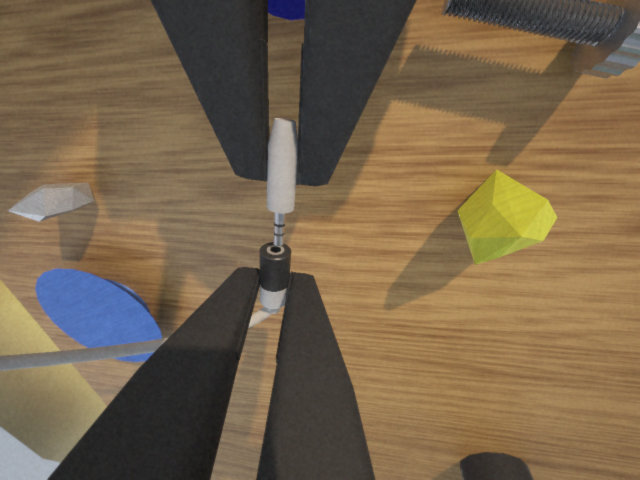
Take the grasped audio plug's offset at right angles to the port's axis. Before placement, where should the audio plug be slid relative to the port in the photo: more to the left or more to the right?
It should be slid more to the left.
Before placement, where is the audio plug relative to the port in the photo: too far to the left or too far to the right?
It's too far to the right.
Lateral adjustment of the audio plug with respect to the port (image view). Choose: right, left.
Left
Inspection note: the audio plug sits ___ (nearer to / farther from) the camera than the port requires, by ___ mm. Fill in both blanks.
Nearer to, 1.4 mm
